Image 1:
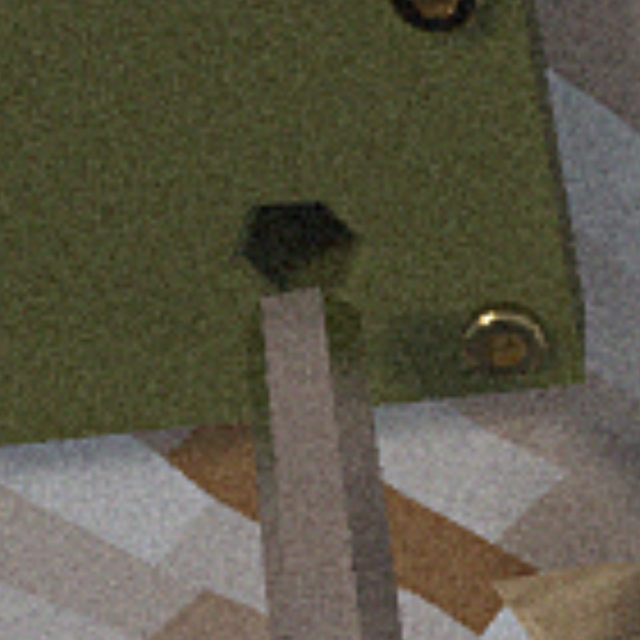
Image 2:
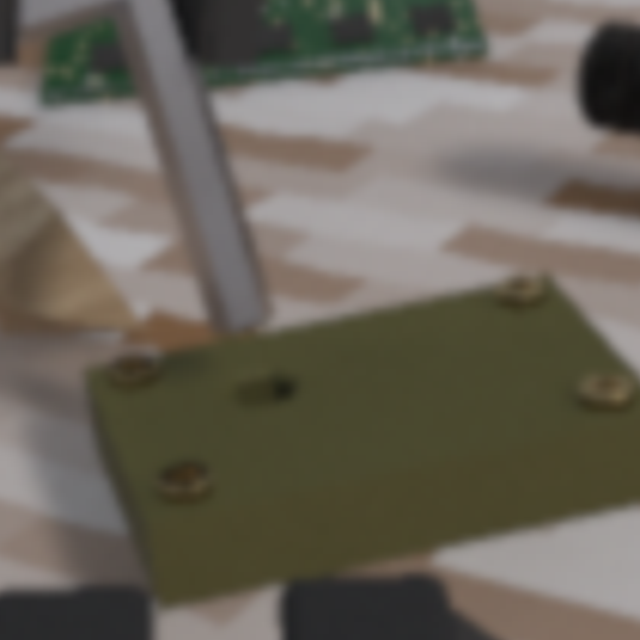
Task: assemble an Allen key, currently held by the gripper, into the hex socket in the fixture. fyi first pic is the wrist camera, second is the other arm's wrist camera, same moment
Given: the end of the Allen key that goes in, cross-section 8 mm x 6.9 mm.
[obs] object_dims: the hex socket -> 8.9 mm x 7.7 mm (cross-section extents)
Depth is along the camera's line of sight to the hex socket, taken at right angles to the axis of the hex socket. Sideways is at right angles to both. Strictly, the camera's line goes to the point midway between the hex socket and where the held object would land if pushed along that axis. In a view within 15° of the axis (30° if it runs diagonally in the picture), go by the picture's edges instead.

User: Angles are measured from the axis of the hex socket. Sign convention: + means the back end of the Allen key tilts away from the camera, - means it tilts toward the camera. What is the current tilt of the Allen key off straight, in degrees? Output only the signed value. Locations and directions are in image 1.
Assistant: +14
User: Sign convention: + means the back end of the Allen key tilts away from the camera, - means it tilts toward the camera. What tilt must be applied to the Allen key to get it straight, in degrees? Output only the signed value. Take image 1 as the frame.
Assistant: -14
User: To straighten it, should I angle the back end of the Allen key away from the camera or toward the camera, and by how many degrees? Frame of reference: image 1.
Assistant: Toward the camera, 14 degrees
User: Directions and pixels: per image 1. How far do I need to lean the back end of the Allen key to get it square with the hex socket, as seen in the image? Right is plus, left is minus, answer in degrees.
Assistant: -13°
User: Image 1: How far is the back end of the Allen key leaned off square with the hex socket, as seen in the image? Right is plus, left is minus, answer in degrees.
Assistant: 13°
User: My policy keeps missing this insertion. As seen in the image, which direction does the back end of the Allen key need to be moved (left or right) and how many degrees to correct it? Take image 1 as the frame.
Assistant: Left, 13 degrees
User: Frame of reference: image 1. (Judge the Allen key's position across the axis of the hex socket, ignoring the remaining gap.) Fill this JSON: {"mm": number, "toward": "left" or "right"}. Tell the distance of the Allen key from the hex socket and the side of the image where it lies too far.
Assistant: {"mm": 1, "toward": "right"}
